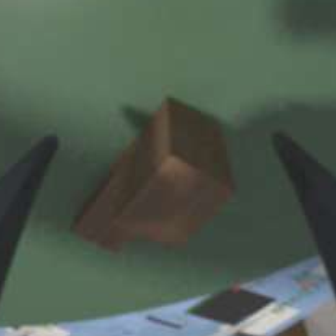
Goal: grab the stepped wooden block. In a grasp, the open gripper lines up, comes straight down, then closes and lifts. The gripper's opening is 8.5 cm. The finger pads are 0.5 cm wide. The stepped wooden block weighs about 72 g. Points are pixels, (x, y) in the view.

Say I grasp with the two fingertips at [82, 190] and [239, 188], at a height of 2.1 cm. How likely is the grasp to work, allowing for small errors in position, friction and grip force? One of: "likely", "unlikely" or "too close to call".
unlikely
